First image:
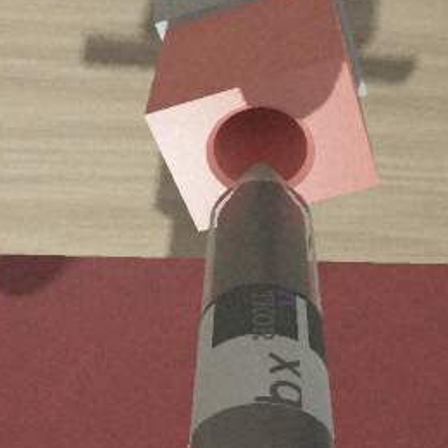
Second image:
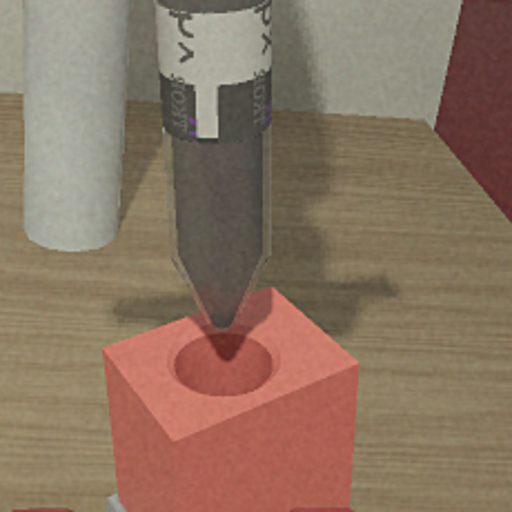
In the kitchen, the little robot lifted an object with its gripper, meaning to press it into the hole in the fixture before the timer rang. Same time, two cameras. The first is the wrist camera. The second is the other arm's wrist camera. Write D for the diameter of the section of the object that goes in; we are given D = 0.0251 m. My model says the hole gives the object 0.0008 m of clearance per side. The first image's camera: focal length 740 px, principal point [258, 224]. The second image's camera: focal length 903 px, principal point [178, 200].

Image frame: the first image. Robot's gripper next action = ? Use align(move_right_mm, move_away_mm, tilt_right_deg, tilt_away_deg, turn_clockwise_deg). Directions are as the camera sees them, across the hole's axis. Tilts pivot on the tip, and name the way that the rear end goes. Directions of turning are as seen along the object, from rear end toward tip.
align(0.0, 0.5, 0, 0, 0)

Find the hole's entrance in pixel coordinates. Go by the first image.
[260, 153]

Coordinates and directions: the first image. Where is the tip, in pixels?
[260, 172]

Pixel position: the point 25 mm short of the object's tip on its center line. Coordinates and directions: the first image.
[260, 229]

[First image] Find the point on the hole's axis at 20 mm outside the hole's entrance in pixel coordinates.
[260, 193]

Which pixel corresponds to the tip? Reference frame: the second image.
[222, 324]

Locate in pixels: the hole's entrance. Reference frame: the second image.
[223, 357]

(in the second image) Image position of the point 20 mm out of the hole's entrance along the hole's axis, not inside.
[221, 296]

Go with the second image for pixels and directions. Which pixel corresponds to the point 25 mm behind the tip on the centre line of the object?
[219, 243]

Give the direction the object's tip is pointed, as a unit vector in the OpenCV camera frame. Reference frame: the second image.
[0.05, 0.87, 0.49]

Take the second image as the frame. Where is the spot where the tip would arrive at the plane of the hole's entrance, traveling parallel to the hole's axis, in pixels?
[223, 356]

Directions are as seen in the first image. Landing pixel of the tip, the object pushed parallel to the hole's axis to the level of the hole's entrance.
[260, 151]
